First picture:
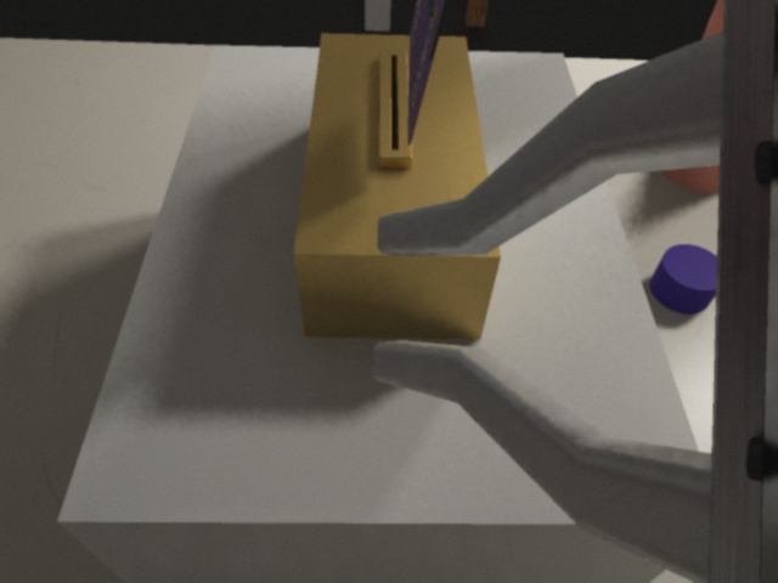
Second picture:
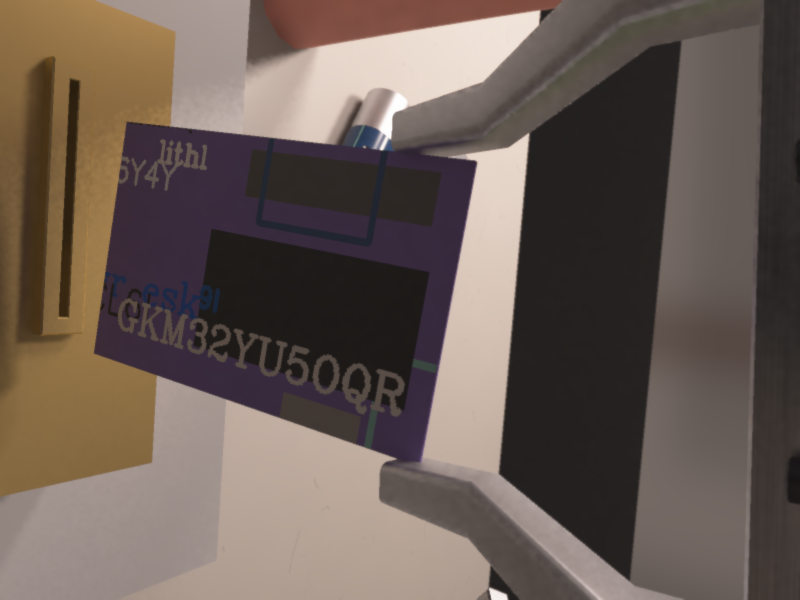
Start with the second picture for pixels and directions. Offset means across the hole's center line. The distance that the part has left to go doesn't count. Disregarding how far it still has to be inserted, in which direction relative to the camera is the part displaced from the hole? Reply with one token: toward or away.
away
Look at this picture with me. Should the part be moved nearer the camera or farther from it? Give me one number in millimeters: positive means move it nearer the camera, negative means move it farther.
+3.9 mm
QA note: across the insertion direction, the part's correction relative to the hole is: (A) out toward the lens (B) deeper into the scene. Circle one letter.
A
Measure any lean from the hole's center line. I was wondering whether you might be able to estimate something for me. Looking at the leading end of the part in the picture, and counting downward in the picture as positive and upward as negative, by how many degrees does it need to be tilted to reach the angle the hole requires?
+7°
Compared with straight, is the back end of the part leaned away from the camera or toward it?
Away from the camera
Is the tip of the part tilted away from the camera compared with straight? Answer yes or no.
no
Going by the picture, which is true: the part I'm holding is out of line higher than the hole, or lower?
lower
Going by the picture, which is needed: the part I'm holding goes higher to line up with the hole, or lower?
higher
